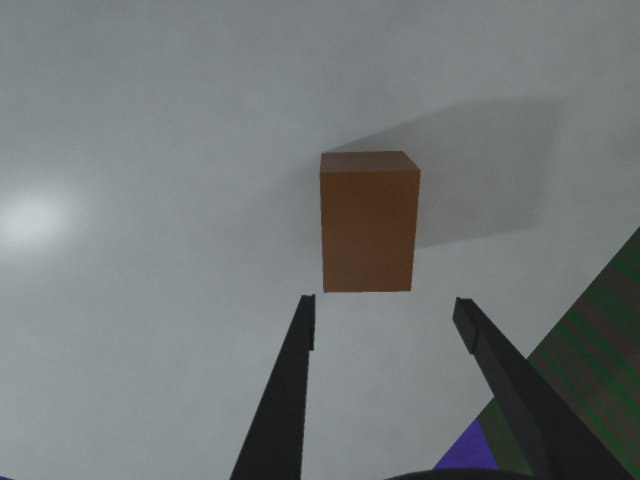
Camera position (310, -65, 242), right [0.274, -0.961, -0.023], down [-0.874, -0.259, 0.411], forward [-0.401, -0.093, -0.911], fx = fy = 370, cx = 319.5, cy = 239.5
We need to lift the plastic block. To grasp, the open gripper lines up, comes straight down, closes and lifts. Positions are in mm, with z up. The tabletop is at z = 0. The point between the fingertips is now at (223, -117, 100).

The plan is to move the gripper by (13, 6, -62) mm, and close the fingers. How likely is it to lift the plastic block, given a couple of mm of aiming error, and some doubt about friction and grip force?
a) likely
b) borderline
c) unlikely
a
